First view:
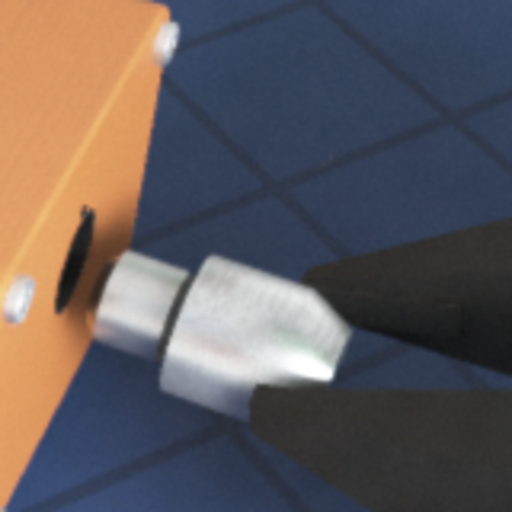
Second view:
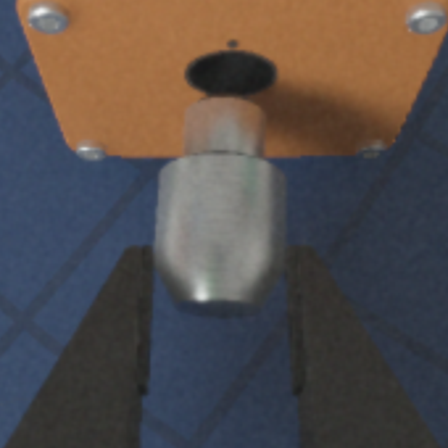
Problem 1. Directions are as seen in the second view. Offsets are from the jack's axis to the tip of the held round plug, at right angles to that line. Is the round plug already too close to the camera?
No

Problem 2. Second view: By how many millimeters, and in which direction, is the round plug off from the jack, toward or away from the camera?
3 mm away from the camera

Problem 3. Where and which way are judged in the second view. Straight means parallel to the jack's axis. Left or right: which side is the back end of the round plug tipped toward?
Left

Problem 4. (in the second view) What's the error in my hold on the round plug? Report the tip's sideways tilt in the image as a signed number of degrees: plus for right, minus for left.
2°

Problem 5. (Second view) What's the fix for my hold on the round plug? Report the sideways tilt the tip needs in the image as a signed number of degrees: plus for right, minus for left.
-2°

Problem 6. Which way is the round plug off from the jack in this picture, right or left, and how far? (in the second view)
Left, 1 mm

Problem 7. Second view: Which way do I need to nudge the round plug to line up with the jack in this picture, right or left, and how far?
Right, 1 mm

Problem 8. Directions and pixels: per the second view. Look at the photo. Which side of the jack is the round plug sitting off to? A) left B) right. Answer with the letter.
A
